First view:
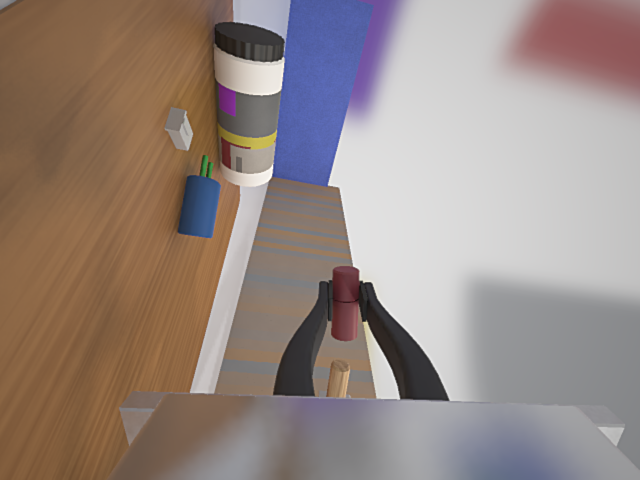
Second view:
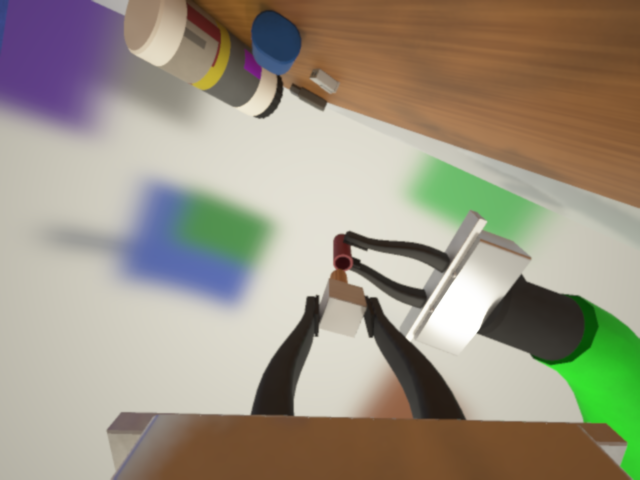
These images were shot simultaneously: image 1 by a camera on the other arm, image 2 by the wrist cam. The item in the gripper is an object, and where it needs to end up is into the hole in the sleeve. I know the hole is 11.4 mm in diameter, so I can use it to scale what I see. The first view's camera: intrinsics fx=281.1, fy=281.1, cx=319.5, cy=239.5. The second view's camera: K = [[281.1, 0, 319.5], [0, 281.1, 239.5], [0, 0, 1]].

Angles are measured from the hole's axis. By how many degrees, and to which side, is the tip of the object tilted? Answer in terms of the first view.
7° to the right

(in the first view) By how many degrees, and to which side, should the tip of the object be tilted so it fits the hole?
7° to the left

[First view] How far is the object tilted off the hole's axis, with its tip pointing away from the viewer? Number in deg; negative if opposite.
0

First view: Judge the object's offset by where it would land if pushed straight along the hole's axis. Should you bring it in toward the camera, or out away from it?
In toward the camera

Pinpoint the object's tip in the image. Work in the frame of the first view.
[340, 364]

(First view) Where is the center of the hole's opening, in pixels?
[344, 334]

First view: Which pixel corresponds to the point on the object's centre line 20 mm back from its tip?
[335, 394]

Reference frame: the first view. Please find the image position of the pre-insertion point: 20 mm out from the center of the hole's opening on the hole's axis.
[343, 367]

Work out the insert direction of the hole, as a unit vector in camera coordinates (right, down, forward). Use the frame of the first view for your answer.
[0.01, -0.99, -0.17]

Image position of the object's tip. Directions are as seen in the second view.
[338, 276]

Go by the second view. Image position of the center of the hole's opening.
[342, 263]

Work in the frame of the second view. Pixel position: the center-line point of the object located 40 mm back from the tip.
[341, 311]

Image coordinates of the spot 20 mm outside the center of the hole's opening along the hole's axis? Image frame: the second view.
[343, 278]

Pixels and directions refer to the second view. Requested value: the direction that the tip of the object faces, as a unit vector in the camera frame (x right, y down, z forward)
[0.02, -0.33, 0.94]

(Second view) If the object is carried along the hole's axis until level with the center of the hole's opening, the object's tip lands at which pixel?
[338, 260]

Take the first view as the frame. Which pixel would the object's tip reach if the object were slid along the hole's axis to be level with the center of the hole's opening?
[341, 330]
